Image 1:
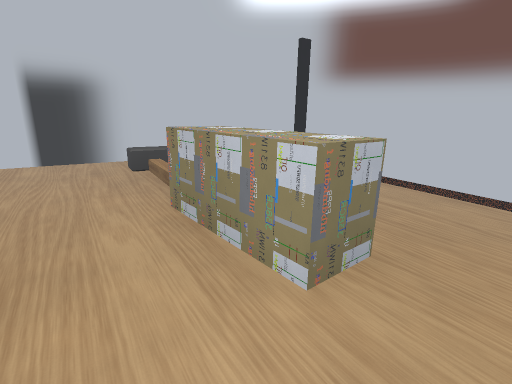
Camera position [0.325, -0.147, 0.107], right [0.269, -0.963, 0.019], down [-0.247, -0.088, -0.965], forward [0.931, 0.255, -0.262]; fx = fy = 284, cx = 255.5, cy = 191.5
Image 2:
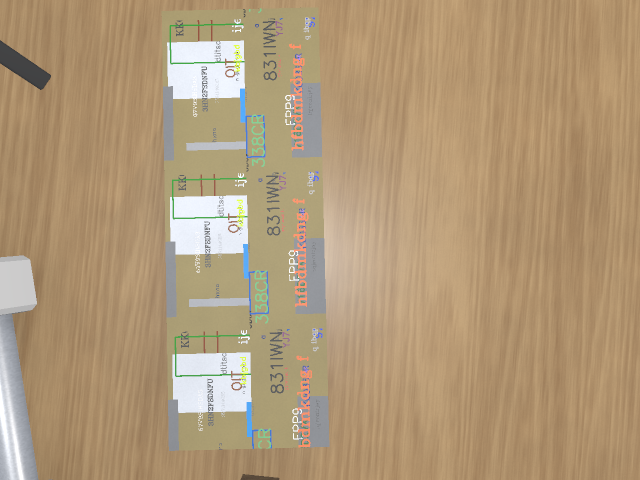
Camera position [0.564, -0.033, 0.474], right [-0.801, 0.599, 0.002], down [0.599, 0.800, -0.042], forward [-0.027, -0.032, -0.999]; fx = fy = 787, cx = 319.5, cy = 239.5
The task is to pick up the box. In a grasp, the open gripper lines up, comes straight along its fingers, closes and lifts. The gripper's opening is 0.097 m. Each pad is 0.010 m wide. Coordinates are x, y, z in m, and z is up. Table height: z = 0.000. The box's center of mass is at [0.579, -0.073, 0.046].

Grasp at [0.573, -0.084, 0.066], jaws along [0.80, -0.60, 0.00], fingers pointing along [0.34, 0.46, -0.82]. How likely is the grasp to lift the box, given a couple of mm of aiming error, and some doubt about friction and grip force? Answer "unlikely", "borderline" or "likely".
likely
